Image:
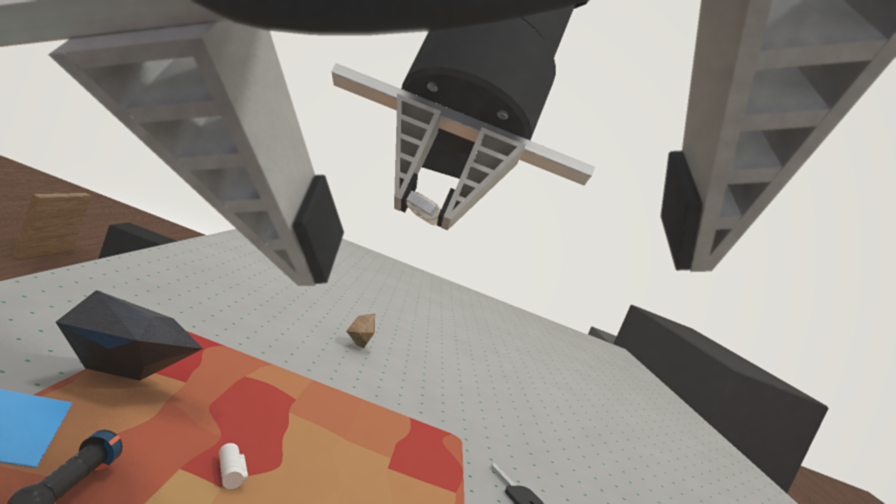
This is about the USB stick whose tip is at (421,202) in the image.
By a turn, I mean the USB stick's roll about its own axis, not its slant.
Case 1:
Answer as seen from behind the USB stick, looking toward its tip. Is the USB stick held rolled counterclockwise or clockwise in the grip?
Counterclockwise
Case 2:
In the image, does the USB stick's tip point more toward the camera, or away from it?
Toward
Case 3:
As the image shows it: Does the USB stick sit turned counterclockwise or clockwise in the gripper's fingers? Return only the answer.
Clockwise
